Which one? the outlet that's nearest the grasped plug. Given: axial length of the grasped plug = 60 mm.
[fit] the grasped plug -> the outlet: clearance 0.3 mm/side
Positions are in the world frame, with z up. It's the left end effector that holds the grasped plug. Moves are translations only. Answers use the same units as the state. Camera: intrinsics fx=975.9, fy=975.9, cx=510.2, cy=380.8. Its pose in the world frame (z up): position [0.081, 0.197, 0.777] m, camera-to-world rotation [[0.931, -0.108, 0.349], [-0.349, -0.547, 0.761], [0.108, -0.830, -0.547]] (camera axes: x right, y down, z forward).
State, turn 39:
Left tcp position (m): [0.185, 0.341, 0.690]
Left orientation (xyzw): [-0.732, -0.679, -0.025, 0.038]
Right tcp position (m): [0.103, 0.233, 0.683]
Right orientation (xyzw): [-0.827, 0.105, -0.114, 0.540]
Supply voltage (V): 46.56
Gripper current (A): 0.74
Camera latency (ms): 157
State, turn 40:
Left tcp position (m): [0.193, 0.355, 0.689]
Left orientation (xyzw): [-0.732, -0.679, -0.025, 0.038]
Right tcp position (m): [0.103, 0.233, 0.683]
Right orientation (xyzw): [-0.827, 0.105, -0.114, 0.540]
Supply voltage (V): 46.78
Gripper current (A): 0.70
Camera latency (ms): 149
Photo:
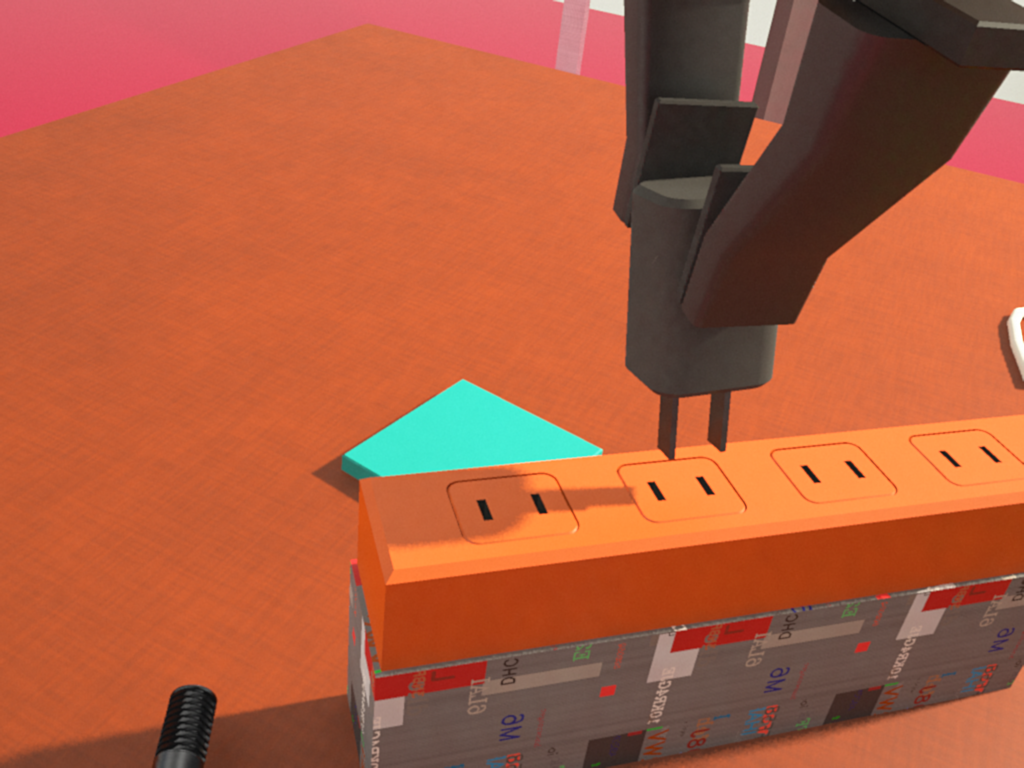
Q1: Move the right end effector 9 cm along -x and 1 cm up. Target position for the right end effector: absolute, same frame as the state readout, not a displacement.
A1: [0.013, 0.233, 0.693]
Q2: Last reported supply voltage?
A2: 46.78 V
